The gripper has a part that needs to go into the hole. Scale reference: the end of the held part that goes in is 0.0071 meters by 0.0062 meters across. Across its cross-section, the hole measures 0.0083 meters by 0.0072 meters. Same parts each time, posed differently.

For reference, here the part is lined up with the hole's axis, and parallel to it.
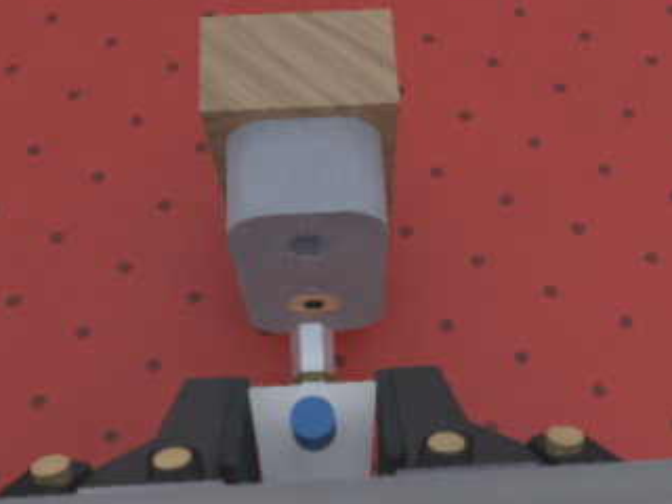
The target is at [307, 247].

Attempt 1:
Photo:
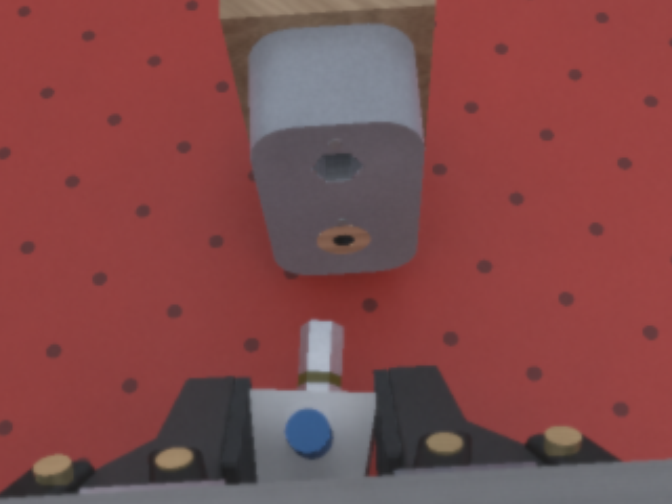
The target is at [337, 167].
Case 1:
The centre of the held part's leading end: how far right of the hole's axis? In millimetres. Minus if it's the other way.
-4

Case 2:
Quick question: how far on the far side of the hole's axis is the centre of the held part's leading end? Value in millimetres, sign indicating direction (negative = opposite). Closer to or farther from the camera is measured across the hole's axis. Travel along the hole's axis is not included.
12

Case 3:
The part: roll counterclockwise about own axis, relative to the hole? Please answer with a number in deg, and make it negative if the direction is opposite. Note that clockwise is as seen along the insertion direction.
1
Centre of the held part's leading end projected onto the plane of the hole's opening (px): [316, 209]
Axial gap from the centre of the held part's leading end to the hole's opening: 23 mm

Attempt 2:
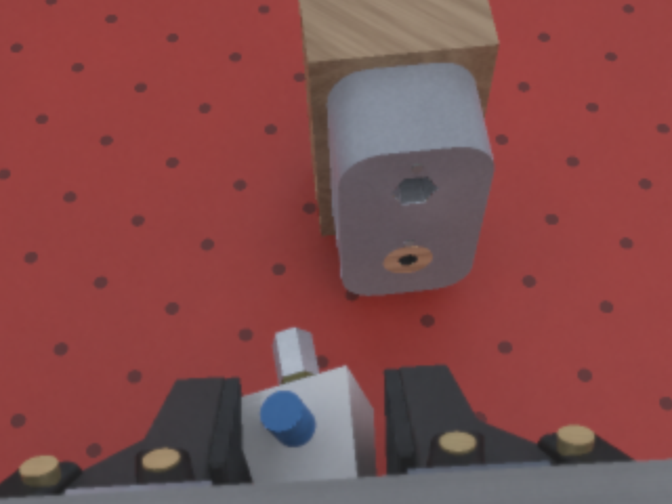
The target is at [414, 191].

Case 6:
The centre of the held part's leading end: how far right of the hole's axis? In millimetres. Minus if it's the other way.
-25

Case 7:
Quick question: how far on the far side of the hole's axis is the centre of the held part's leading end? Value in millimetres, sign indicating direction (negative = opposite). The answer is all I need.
2

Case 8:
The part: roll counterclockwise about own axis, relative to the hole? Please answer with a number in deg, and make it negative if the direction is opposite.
14
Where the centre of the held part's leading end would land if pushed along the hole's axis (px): [278, 218]
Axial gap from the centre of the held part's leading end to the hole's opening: 25 mm

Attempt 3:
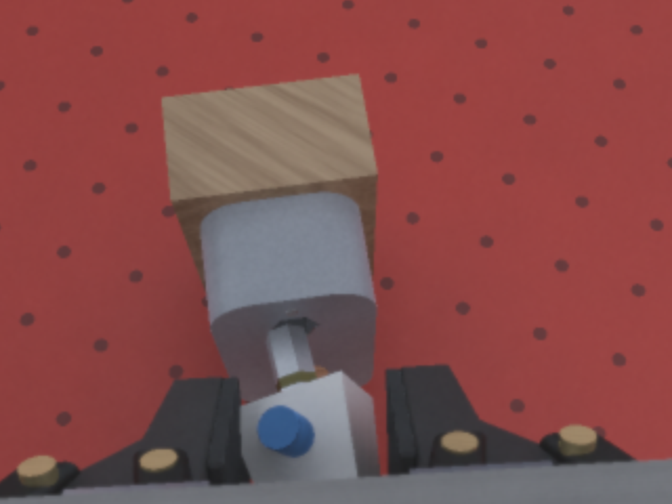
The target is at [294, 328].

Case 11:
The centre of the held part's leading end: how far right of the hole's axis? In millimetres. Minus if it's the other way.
-2

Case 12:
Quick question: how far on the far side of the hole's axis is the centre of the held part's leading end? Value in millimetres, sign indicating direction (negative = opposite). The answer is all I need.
0

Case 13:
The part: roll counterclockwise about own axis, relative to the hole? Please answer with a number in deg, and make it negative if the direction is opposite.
18
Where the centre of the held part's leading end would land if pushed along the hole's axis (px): [283, 328]
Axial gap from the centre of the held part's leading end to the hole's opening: 1 mm

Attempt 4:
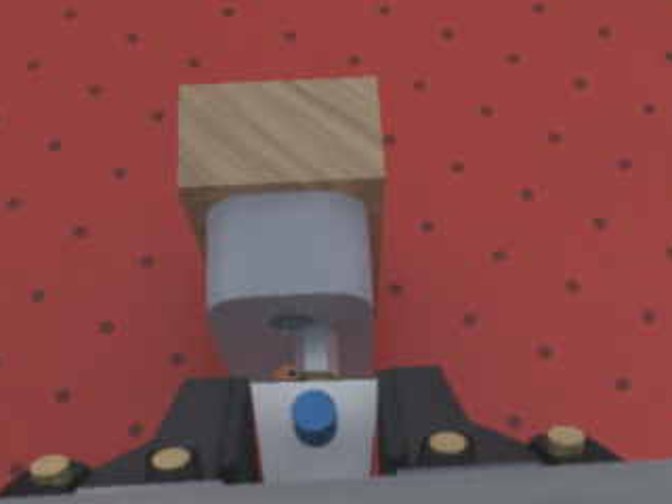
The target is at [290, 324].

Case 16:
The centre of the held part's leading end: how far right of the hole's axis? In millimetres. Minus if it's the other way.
4

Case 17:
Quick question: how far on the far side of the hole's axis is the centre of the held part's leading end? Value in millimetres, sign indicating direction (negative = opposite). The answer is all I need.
1

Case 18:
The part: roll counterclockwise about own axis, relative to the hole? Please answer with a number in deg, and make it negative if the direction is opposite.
0
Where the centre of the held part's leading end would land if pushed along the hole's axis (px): [315, 325]
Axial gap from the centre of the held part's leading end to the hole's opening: 1 mm

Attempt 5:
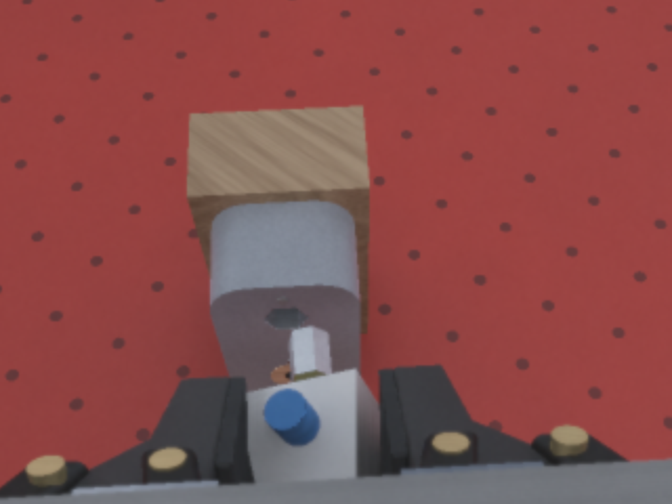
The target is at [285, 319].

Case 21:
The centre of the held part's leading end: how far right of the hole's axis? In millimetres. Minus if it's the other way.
4

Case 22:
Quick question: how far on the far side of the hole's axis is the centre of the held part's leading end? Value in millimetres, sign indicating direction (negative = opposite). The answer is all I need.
-11

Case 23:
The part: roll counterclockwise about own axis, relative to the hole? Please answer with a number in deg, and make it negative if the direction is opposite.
16
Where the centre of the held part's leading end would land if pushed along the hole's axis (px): [306, 286]
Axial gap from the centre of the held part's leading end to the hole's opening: 10 mm

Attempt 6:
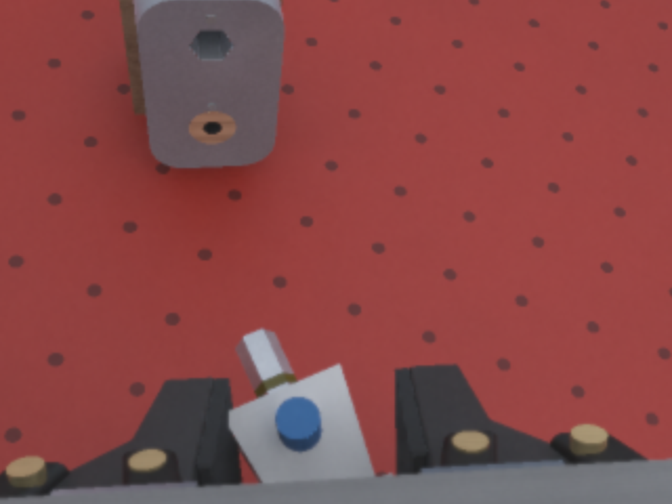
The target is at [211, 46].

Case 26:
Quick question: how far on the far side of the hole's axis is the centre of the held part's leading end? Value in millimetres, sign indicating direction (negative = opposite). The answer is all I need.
3

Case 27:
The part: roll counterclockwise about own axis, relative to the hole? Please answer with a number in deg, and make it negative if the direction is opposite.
9
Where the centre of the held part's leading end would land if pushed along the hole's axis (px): [212, 56]
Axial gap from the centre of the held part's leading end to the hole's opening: 62 mm

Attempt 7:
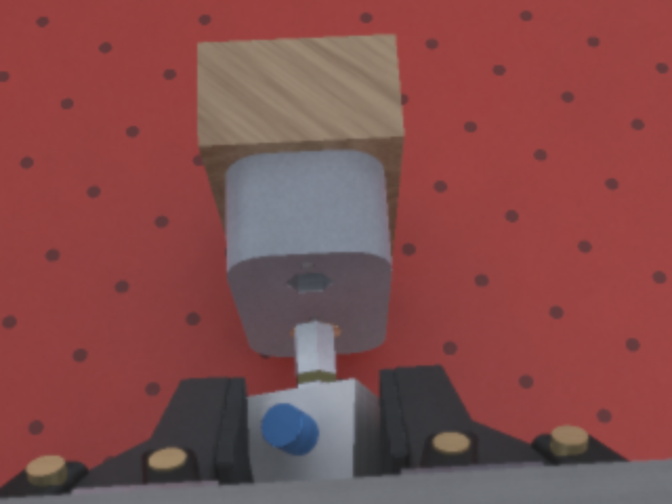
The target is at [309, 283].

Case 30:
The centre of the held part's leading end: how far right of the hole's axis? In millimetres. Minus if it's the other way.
0

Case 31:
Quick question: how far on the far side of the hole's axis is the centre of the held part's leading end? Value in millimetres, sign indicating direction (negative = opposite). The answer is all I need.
0

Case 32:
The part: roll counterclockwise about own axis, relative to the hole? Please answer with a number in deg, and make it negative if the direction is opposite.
20
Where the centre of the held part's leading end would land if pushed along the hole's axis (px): [311, 282]
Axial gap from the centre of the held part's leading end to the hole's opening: 9 mm
